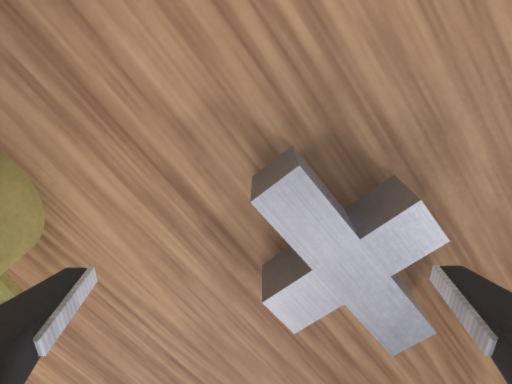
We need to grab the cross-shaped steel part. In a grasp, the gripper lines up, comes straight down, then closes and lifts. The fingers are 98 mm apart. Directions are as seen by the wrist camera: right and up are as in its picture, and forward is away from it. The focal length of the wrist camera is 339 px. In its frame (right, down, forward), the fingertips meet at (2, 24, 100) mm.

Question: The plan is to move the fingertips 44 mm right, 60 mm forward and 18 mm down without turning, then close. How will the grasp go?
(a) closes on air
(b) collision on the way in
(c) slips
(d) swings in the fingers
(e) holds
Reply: a

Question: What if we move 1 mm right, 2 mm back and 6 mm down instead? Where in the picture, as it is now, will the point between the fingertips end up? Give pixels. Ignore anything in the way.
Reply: (265, 295)

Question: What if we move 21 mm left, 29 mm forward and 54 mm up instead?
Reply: (205, 113)

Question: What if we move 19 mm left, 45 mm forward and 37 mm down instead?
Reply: (215, 333)
